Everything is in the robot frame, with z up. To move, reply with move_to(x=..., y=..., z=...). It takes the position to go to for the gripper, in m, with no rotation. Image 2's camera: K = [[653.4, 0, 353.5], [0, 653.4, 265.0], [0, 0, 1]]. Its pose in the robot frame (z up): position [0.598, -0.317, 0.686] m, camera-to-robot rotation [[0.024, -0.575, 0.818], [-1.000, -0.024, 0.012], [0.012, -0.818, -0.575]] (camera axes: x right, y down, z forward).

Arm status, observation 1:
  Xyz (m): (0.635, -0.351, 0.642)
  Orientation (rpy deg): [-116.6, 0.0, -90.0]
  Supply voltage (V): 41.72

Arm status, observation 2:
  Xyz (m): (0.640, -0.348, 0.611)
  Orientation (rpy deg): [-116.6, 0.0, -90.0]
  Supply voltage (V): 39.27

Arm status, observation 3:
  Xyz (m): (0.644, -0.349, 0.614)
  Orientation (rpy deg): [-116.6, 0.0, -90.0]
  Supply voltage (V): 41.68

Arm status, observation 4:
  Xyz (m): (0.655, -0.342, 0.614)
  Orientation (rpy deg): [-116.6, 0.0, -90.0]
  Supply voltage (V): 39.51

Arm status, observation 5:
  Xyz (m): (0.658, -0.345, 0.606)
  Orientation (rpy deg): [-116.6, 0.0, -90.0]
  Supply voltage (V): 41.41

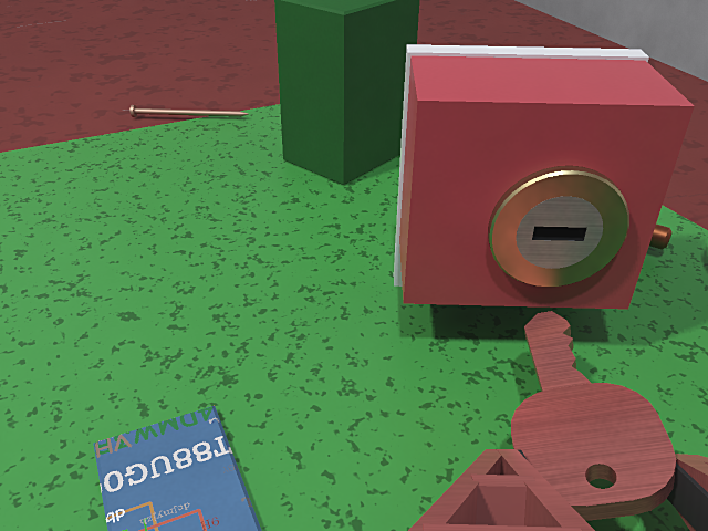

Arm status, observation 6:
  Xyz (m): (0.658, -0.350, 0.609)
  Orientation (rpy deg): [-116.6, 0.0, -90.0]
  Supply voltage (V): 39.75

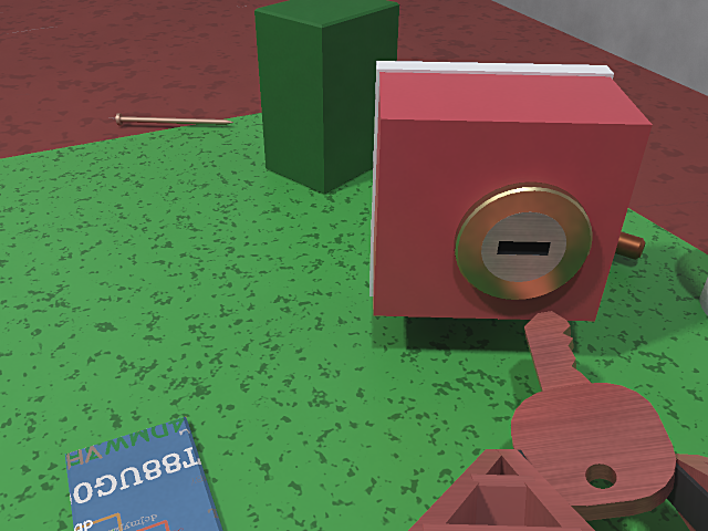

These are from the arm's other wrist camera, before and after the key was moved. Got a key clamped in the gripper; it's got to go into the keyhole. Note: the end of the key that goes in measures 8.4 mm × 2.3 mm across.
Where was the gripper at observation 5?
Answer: (0.658, -0.345, 0.606)

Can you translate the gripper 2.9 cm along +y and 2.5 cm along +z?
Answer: move_to(x=0.658, y=-0.321, z=0.634)

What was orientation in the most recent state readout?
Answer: [-116.6, 0.0, -90.0]
